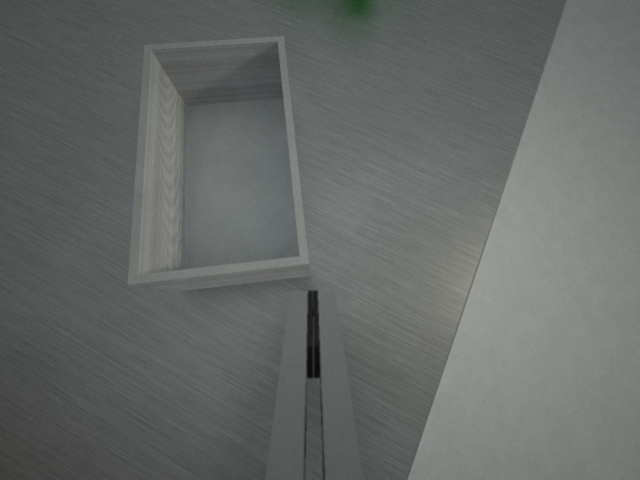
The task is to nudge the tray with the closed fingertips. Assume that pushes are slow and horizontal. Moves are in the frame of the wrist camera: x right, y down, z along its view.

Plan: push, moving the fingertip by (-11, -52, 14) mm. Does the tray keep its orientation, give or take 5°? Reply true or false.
false

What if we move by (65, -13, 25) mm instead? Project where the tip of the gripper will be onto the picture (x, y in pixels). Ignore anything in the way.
(431, 270)

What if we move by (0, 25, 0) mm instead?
(312, 359)

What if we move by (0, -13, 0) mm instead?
(312, 275)

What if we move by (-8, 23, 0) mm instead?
(296, 355)
